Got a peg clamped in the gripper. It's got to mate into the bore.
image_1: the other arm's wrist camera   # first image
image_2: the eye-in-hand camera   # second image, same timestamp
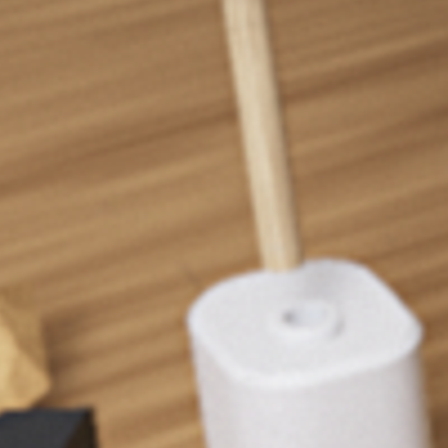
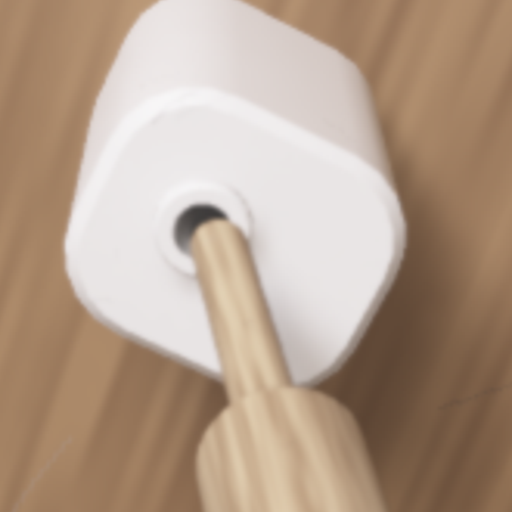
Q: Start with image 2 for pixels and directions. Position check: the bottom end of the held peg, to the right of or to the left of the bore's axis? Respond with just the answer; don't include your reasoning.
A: Right

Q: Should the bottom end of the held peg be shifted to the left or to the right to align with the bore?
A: Left

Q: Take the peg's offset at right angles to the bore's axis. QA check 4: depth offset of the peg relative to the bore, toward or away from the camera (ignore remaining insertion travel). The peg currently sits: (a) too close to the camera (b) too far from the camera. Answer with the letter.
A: a

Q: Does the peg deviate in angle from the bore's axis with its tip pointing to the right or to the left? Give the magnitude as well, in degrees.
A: 7 degrees left

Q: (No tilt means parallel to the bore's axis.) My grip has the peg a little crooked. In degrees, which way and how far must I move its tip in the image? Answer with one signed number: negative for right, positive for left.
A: -7°

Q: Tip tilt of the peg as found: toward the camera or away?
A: As found, the tip is tilted 5° toward the camera.

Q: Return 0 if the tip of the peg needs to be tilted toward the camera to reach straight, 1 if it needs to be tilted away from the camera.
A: 1
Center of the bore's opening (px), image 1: (305, 315)
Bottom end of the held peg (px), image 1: (284, 265)
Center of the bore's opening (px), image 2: (203, 232)
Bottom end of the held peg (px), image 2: (219, 247)
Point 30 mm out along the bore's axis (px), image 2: (199, 355)
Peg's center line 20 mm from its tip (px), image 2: (248, 349)
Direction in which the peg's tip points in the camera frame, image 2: [-0.16, -0.55, 0.82]
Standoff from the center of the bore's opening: 7.2 mm
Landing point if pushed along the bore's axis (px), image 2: (219, 221)
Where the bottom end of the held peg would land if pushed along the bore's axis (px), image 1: (290, 316)
